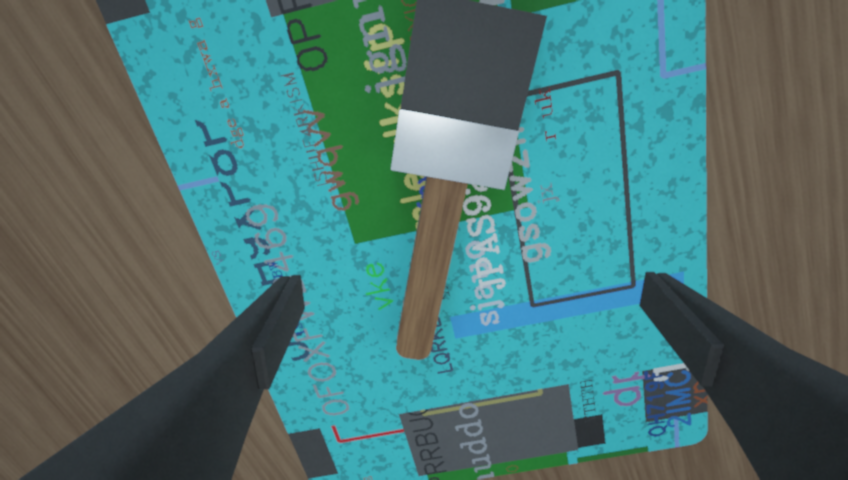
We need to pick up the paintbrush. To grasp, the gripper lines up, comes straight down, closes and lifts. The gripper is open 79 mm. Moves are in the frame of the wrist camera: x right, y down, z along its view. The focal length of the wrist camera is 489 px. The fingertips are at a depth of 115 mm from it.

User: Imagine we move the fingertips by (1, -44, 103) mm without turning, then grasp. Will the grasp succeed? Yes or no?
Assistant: Yes
